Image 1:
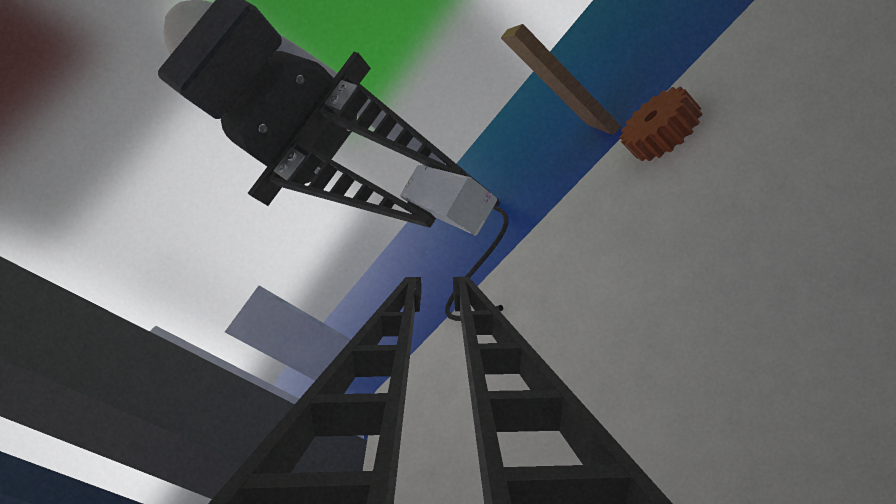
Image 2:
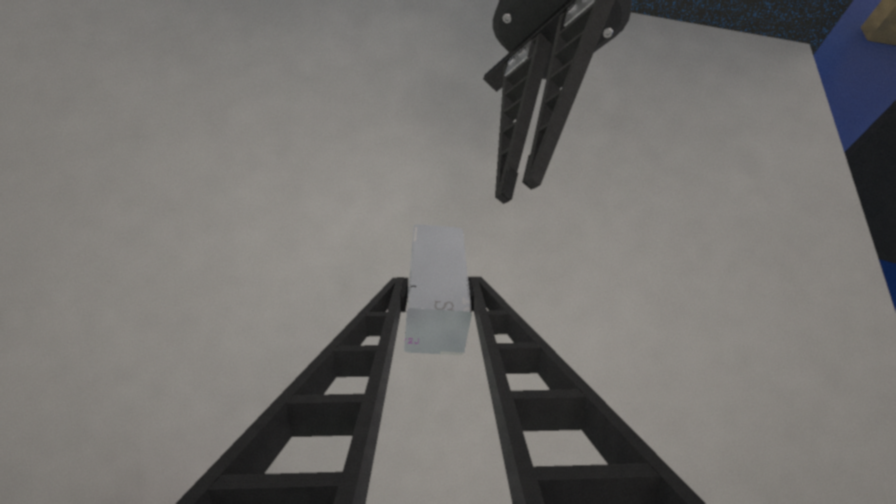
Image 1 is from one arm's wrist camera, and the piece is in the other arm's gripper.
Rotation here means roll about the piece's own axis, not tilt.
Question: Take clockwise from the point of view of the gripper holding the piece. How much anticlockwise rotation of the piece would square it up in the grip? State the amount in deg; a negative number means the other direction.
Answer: 6

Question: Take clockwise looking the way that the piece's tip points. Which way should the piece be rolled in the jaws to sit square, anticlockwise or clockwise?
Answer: Anticlockwise

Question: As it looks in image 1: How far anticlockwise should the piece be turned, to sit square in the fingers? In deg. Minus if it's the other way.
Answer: -6
